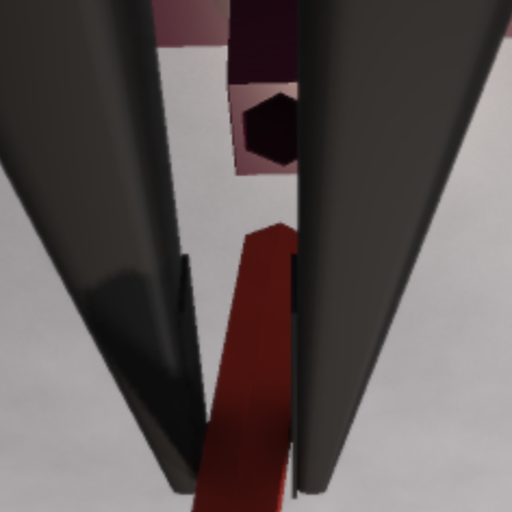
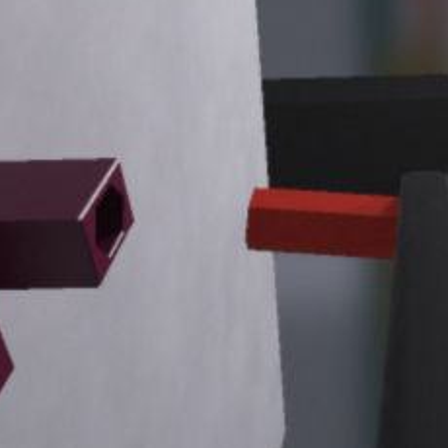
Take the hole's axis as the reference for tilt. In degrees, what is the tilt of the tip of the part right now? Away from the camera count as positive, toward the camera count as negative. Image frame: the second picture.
-4°
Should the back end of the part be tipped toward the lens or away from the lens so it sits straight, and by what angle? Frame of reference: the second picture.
Toward the lens, 4°
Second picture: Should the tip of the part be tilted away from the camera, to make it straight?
Yes
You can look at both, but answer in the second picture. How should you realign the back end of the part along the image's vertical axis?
Tilt it up
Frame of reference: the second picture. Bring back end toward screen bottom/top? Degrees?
Toward screen top, 5°
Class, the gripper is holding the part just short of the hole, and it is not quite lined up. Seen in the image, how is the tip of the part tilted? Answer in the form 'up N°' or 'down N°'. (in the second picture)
up 5°
